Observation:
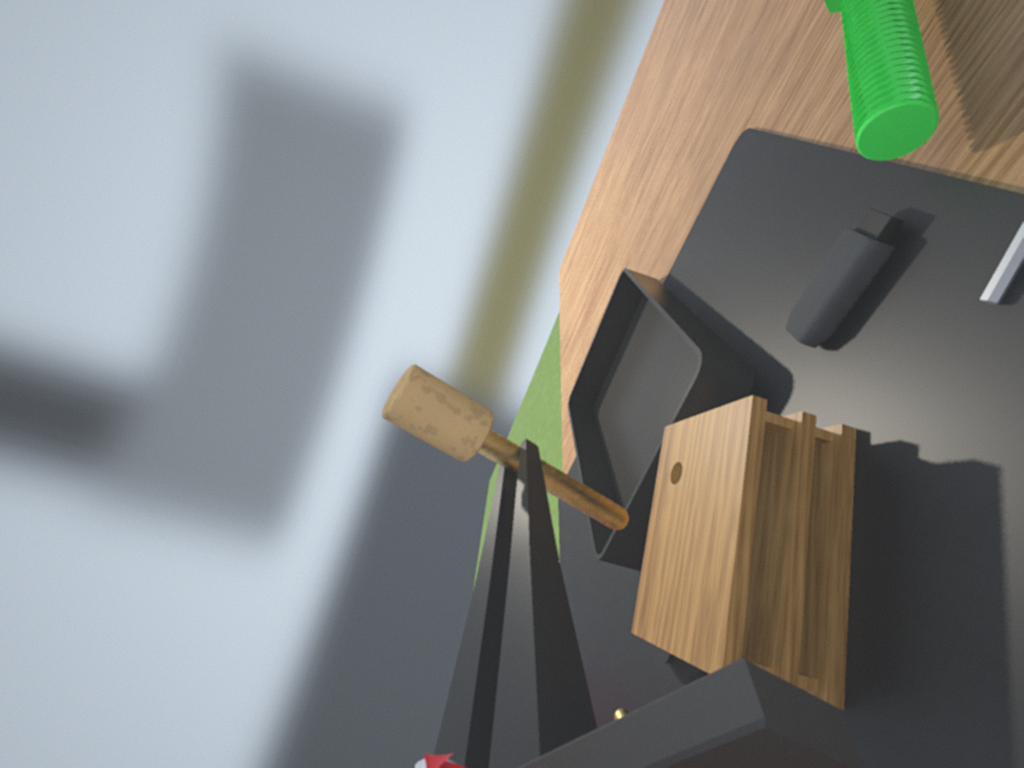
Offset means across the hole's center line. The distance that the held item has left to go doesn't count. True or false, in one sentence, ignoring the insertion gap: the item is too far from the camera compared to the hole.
False, it is not too far from the camera.
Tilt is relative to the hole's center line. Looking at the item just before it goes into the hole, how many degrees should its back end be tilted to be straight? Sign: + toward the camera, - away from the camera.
-14°
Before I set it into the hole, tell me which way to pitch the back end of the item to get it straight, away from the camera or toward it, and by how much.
Away from the camera by 14°
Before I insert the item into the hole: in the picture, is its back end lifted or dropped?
Lifted
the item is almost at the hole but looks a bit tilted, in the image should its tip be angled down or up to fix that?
its tip should be angled up.
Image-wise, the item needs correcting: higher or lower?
Higher
